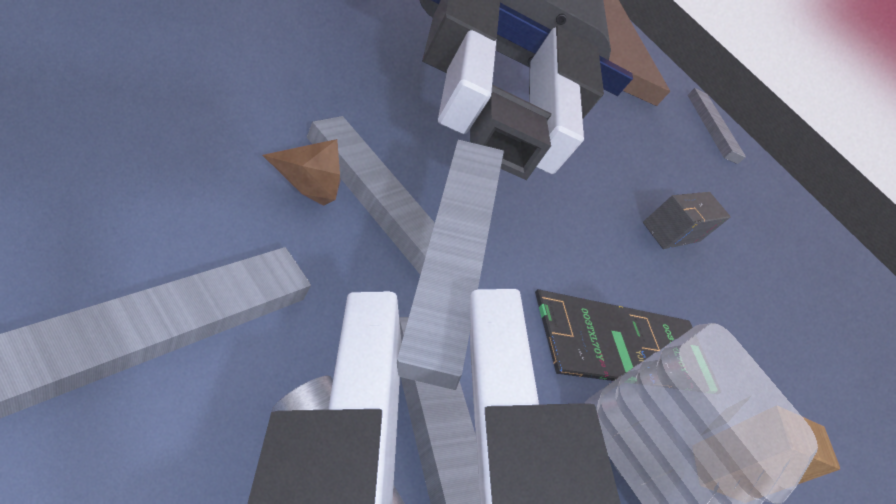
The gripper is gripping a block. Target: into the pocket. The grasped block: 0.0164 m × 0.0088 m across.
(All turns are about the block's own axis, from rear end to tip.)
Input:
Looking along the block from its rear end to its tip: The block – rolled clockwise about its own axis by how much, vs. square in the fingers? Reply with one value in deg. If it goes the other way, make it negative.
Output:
9.3

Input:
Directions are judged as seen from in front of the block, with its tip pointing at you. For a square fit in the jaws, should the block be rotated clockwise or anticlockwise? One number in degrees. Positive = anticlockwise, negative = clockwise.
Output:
-9.3

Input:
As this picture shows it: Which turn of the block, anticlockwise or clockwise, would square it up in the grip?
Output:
Anticlockwise
